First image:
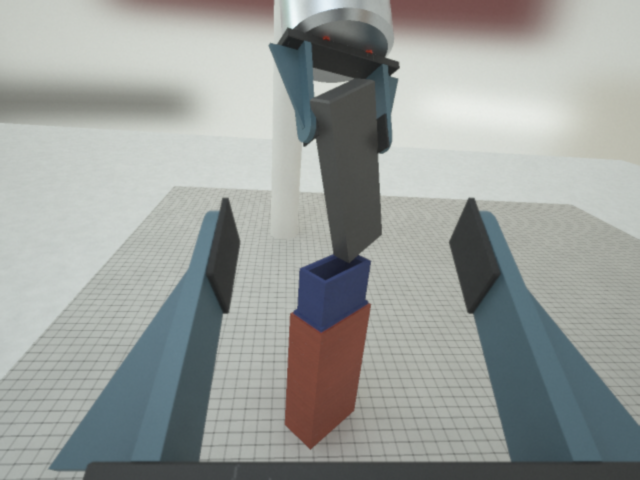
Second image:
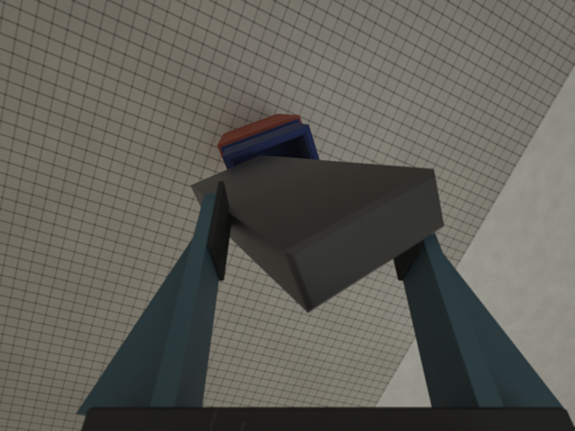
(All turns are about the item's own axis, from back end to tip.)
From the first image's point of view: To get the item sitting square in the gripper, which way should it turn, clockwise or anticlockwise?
Clockwise
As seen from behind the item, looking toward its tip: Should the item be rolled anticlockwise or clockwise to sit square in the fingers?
Clockwise
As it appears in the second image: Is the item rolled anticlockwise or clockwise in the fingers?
Anticlockwise
